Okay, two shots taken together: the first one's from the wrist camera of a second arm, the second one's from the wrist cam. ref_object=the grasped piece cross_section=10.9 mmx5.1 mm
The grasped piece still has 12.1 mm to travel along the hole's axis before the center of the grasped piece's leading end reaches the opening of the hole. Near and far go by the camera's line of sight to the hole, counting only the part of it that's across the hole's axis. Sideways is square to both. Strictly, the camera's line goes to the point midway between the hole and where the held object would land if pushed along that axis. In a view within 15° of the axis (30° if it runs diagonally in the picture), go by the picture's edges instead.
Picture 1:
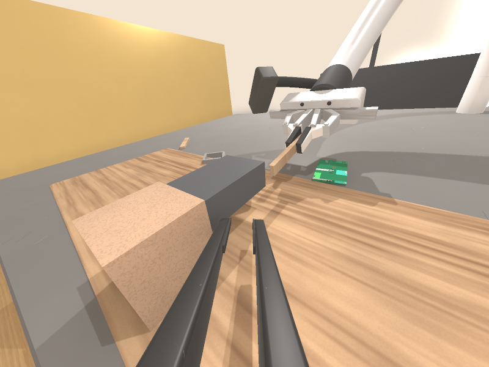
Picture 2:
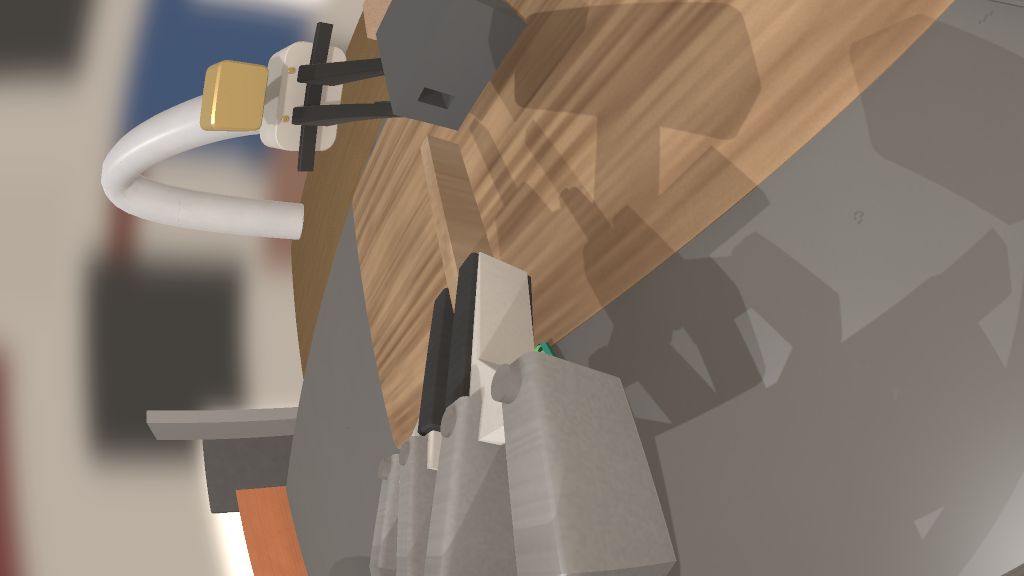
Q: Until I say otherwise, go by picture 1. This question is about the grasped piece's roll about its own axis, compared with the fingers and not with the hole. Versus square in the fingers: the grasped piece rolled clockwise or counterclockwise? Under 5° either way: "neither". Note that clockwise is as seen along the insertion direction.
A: neither
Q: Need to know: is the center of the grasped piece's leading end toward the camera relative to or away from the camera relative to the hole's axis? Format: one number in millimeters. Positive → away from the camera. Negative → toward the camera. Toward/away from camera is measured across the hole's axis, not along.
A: -5
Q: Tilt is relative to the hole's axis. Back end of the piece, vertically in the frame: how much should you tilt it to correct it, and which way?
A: 6°, down
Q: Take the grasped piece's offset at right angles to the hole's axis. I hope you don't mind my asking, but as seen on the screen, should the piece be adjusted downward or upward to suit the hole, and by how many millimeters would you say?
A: Upward, 8 mm
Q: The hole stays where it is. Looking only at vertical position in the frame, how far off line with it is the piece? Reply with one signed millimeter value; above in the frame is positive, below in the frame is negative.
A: -8 mm
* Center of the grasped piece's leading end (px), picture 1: (271, 170)
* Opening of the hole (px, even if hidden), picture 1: (256, 171)
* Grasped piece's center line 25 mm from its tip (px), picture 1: (282, 159)
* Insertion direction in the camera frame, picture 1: [-0.60, 0.43, -0.68]
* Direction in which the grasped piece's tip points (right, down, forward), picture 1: [-0.56, 0.53, -0.64]
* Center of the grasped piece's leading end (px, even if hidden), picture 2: (439, 145)
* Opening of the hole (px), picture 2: (436, 98)
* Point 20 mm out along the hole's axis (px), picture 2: (450, 134)
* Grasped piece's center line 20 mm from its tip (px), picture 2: (449, 185)
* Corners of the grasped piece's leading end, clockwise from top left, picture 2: (427, 135), (456, 144), (450, 154), (421, 146)
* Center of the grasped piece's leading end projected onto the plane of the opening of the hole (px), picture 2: (431, 123)
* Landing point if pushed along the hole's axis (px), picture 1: (265, 175)
